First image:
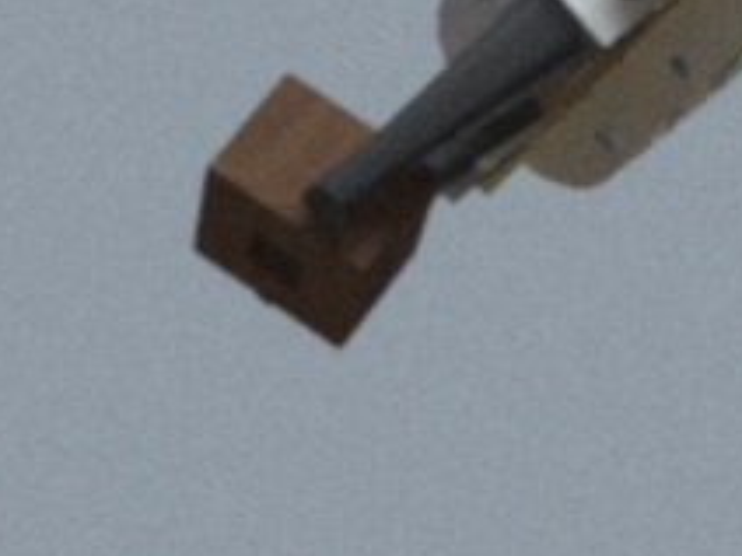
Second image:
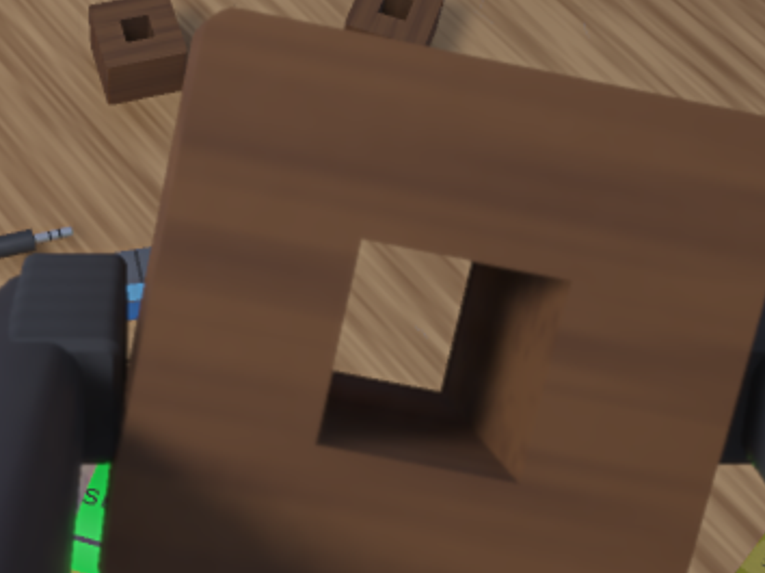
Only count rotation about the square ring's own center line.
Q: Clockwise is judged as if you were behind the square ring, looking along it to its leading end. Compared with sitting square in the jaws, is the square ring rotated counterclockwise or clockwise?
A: clockwise
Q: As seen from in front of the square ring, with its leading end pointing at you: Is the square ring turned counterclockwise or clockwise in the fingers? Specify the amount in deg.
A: counterclockwise, 11 degrees
